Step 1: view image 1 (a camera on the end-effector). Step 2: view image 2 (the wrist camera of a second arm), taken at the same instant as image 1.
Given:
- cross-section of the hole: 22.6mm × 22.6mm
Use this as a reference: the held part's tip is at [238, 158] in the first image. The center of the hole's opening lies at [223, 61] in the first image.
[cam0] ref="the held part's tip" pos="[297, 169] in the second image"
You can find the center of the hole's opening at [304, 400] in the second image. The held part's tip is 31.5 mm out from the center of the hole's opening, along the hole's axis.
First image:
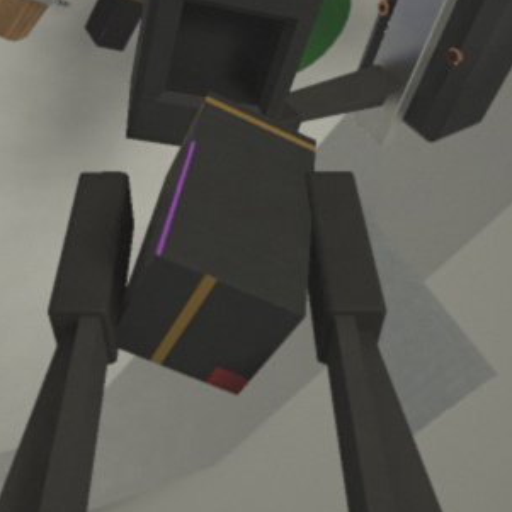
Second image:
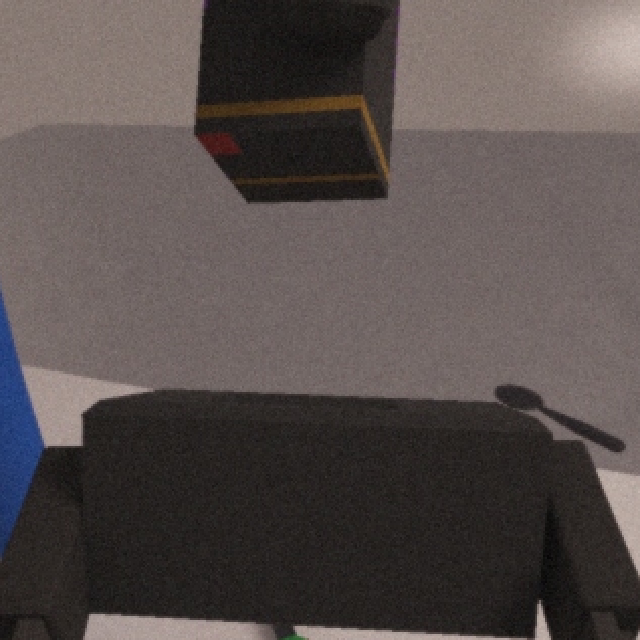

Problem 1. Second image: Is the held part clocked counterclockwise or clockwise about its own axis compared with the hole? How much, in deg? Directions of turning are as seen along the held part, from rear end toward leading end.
Clockwise, 10°
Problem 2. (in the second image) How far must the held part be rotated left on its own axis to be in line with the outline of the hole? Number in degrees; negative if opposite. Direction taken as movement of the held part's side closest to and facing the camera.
-10
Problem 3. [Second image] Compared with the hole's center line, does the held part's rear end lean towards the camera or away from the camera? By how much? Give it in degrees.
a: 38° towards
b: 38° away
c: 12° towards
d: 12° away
d
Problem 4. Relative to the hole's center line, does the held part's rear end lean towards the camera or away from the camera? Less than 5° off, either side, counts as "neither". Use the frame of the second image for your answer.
Away
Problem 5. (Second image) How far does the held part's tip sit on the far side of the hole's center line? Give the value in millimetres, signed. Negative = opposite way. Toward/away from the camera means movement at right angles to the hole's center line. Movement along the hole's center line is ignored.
-1.3
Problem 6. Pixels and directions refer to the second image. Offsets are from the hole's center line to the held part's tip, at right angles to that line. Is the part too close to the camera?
Yes.
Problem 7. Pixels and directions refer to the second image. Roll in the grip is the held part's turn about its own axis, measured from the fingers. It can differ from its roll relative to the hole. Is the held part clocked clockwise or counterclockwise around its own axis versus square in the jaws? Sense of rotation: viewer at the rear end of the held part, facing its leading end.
Clockwise
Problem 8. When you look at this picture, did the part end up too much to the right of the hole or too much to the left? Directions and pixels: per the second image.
left
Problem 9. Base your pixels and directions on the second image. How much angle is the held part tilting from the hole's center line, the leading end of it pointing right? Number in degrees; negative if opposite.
-2
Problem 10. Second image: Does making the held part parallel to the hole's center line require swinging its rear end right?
No
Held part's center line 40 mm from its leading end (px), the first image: [203, 316]
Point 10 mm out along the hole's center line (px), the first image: [226, 86]
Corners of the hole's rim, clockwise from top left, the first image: [183, 5], [287, 25], [258, 111], [164, 95]
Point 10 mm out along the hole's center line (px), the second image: [307, 330]
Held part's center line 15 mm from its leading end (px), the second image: [304, 62]
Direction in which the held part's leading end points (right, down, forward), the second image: [-0.07, 1.00, -0.04]
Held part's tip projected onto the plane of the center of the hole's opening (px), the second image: [290, 400]
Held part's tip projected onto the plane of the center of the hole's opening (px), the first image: [227, 70]
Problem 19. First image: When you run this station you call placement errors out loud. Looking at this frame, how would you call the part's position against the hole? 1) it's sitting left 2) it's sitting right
2
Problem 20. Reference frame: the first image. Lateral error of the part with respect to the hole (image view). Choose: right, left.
Right
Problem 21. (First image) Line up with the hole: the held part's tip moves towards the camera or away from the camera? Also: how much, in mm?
Towards, 2.3 mm
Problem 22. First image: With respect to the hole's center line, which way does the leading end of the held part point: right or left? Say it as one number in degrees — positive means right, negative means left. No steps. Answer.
11
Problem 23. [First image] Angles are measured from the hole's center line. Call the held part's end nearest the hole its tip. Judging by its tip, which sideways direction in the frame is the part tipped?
Right
